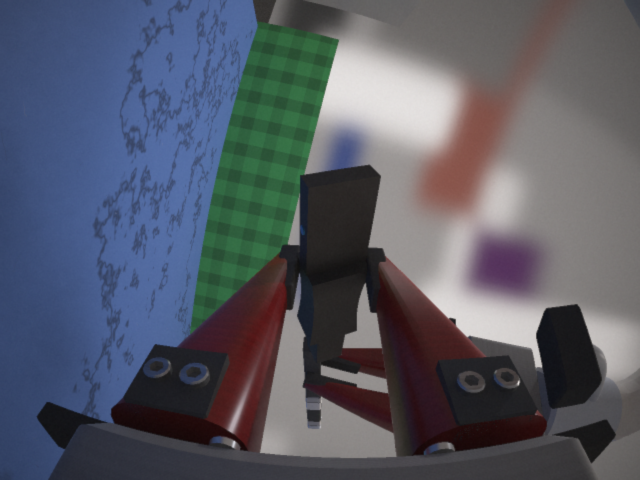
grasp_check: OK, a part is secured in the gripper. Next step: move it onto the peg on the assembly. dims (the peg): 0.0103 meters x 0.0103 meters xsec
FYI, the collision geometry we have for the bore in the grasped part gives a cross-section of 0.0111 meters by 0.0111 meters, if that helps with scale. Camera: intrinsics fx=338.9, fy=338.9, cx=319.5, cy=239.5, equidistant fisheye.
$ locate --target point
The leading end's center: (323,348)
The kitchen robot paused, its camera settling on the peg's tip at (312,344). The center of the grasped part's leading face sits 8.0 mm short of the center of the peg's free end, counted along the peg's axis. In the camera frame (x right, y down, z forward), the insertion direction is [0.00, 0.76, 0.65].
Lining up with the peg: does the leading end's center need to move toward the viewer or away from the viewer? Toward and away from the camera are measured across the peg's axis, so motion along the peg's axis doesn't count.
Away
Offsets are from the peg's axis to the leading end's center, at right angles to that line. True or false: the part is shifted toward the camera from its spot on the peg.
True
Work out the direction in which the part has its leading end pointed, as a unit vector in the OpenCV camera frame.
[-0.04, 0.75, 0.66]
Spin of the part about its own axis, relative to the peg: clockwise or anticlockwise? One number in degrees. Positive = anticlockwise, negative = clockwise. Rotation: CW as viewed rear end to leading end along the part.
24
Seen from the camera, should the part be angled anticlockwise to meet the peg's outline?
No
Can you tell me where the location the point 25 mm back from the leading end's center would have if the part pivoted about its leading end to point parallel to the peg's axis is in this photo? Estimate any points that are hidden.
(324,321)
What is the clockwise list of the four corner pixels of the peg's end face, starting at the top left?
(303,336), (321,336), (320,352), (302,351)
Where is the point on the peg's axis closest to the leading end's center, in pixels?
(312,336)
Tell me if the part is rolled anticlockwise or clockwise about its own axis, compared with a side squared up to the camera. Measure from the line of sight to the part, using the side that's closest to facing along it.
Anticlockwise
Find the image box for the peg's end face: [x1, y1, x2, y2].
[302, 336, 321, 352]
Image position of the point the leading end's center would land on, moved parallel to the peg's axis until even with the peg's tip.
(323,355)
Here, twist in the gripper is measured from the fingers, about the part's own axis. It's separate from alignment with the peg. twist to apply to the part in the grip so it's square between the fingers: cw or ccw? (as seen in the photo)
cw
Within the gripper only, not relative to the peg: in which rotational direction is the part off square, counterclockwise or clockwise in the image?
Counterclockwise
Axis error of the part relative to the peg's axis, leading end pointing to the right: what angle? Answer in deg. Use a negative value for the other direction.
-2
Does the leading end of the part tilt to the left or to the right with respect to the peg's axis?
Left
